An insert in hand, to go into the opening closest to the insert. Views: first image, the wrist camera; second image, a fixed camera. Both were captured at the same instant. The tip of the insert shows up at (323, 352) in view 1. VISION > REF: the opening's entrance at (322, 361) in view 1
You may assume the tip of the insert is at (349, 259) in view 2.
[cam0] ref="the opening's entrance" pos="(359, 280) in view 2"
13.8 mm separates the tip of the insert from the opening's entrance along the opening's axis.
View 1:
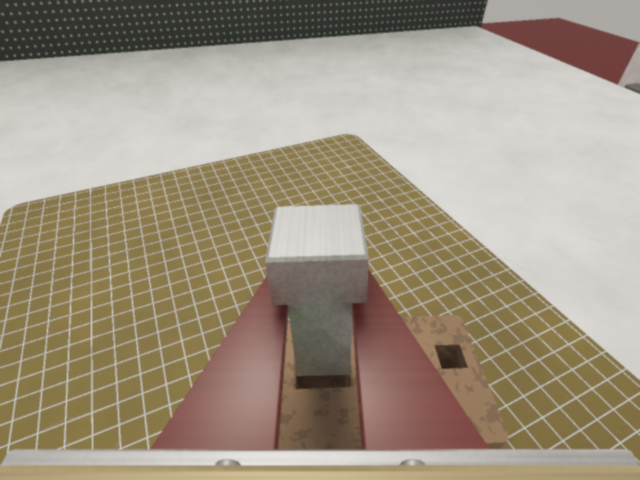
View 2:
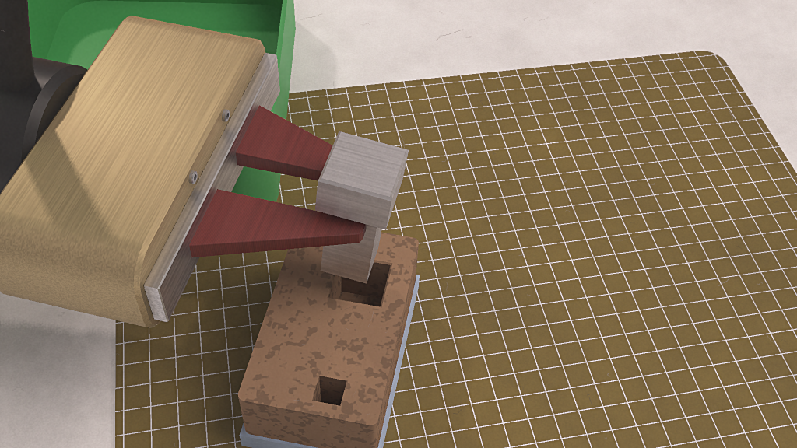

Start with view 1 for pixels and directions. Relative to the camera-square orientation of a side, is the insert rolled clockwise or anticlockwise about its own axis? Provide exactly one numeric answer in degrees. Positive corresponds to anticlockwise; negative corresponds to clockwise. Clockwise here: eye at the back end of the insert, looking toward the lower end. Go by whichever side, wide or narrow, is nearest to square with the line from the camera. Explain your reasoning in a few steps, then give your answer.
Across its lower end, its midline runs from (297, 353) to (349, 352)
Square to the camera, that would run from (297, 354) to (349, 351)
So it's rolled about 2° clockwise
=> -2
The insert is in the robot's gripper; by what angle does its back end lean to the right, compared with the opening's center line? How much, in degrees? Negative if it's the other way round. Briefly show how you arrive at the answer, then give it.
Lower end at (323, 352)
50 mm back along its center line: (318, 250)
If it were straight, that would be at (324, 260)
The difference has a component of 6.6 px to the left
At about 3.32 px/mm, that's 6.6 / 3.32 = 2.0 mm
Its back end leans asin(2.0 / 50) = 2° that way, so its lower end points to the right
=> -2
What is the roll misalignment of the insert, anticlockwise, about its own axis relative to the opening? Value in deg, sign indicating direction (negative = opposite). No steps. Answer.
-3
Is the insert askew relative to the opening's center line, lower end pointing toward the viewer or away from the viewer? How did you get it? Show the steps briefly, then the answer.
If it were straight, the insert would be seen about 32° from end-on
It's seen about 37° from end-on
Its back end leans 37 - 32 = 5° away from the viewer, so its lower end points toward the viewer
=> Toward
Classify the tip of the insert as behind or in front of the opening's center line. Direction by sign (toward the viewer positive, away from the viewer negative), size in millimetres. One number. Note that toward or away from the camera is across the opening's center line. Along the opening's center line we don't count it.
+4.3
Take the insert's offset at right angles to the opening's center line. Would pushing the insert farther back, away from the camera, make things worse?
No
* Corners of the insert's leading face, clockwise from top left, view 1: (299, 333), (347, 331), (350, 374), (296, 375)
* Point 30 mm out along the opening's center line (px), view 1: (322, 317)
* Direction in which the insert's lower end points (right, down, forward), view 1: [0.04, 0.80, 0.59]
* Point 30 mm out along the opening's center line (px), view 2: (360, 236)
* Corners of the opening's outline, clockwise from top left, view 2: (340, 255), (390, 264), (380, 305), (328, 296)
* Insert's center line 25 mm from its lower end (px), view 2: (355, 220)
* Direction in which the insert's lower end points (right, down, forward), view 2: [-0.14, 0.64, 0.75]
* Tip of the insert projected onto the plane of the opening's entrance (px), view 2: (350, 278)
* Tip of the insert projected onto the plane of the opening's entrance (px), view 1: (323, 371)
